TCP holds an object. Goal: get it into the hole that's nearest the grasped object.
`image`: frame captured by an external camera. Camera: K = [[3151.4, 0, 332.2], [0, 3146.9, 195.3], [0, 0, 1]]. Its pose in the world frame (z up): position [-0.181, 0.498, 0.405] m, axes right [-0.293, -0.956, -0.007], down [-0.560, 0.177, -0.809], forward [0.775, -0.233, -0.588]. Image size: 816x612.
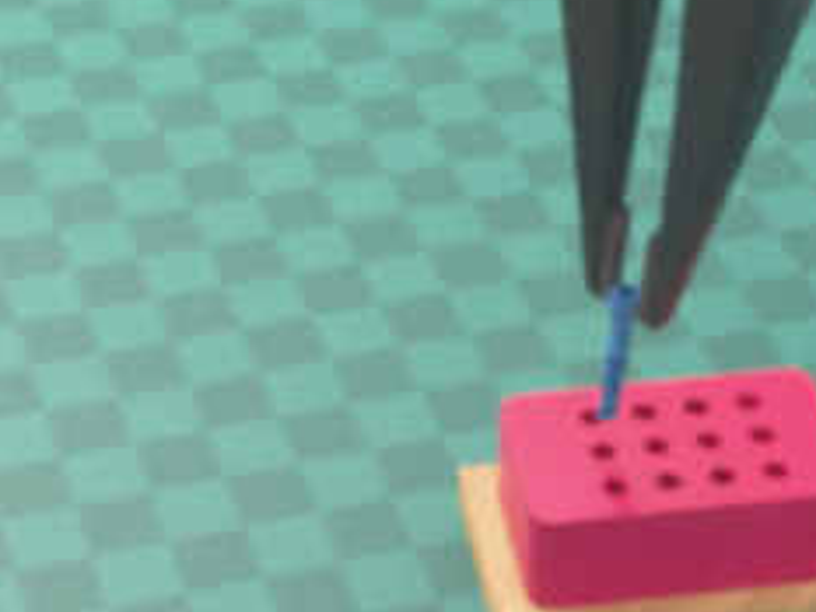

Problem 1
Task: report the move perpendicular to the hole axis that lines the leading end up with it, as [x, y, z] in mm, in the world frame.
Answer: [-0.5, 0.7, 0.0]

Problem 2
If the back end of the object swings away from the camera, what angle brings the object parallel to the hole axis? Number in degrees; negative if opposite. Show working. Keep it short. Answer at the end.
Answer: If it were straight, the object would be seen about 50° from end-on
It's seen about 48° from end-on
Its back end leans 50 - 48 = 2° towards the camera, so its leading end points away from the camera
Answer: +2

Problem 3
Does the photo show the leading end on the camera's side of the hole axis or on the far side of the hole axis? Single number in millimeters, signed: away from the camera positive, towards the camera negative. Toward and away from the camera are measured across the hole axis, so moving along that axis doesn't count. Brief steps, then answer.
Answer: Leading end at (607, 414), hole at (603, 451)
Gap along the axis ≈ 8.4 mm
Pushed straight in, it lands at (605, 449)
Its miss has a component of 2.5 px away from the camera
Scale that way ≈ 3.53 px/mm
Offset = 2.5 / 3.53 = 0.7 mm
Answer: +0.7

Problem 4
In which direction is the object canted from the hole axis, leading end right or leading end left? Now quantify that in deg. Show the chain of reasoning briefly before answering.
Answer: Leading end at (607, 414)
20 mm back along its center line: (620, 332)
If it were straight, that would be at (612, 328)
The difference has a component of 8.1 px right
At about 5.62 px/mm, that's 8.1 / 5.62 = 1.4 mm
Its back end leans asin(1.4 / 20) = 4° that way, so its leading end points left
Answer: left, 4 deg

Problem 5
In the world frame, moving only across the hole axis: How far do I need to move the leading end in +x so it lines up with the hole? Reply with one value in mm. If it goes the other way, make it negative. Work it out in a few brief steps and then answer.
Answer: Move right ≈ -0.4 mm, along [-0.39, -0.92, 0.00]
Move away from the camera ≈ -0.7 mm, along [0.92, -0.39, 0.00]
x: -0.4 × -0.39 + -0.7 × 0.92 = -0.5 mm
Answer: -0.5

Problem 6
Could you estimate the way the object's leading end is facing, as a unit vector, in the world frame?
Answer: [0.07, 0.05, -1.00]
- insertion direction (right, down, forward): [0.01, 0.81, 0.59]
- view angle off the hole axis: 49 deg
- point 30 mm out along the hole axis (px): (610, 323)
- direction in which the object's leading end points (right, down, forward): [-0.06, 0.78, 0.63]
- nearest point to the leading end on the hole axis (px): (605, 416)
